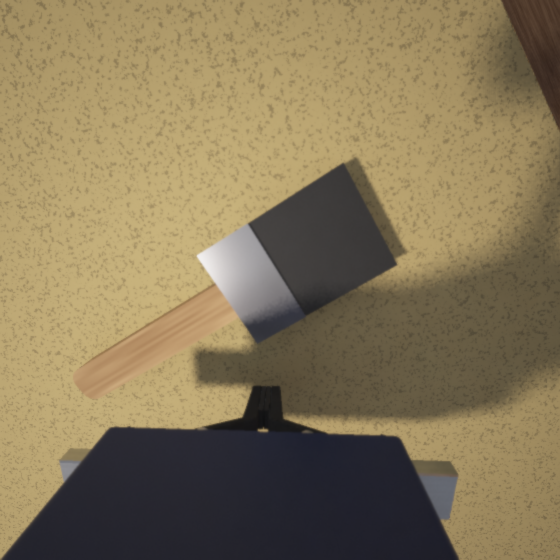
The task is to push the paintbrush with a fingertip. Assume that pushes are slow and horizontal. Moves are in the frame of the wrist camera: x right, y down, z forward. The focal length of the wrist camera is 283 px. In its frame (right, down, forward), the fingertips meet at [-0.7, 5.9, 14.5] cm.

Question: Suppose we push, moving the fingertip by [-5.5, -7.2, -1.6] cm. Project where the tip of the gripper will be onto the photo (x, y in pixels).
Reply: [144, 252]

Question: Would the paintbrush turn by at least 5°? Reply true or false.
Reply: true
